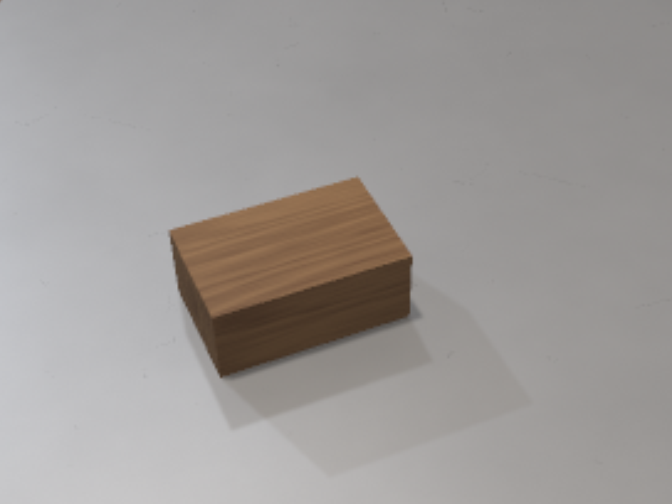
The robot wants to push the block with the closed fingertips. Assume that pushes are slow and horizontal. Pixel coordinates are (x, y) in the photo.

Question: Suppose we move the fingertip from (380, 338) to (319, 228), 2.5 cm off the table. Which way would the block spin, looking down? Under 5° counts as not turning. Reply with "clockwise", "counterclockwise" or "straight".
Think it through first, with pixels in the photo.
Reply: In the photo, it goes mostly up.
The center of mass is at (291, 274). Projected to the push's height, it's at (290, 252).
The push's line passes right of the center of mass.
Pushing up, right of the center of mass, turns it counterclockwise.
Answer: counterclockwise
